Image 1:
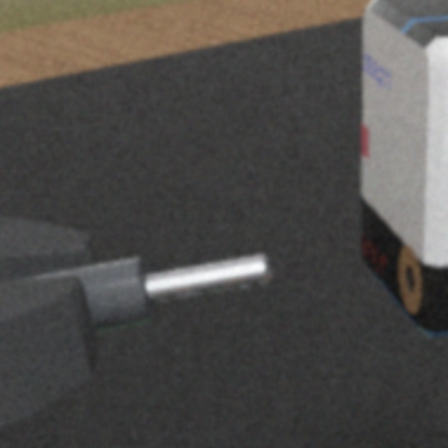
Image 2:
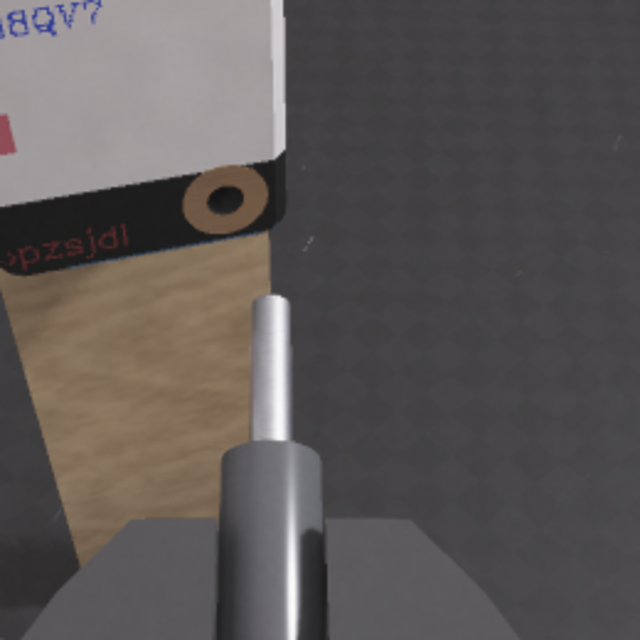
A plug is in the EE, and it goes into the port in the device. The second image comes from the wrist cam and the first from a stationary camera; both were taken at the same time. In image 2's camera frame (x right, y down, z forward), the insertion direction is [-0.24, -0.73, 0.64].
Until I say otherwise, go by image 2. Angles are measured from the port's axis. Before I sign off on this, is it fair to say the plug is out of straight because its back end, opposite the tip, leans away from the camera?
Yes

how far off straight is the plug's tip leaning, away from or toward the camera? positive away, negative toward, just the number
-7°

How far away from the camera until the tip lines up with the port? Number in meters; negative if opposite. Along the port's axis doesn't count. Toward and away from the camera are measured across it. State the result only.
0.0038

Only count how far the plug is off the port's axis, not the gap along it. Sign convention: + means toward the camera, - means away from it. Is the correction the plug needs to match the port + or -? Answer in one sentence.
The correction is -.

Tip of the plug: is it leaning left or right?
Right.

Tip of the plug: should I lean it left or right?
Left.
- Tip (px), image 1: [269, 268]
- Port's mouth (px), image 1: [410, 279]
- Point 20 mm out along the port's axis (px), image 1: [277, 292]
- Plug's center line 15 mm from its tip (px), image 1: [166, 286]
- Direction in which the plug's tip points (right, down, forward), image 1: [0.98, -0.16, -0.08]
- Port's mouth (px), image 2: [225, 200]
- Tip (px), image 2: [270, 301]
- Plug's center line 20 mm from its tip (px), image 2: [270, 482]
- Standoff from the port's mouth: 0.0211 m
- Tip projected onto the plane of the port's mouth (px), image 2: [225, 173]
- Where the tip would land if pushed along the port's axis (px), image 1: [411, 254]
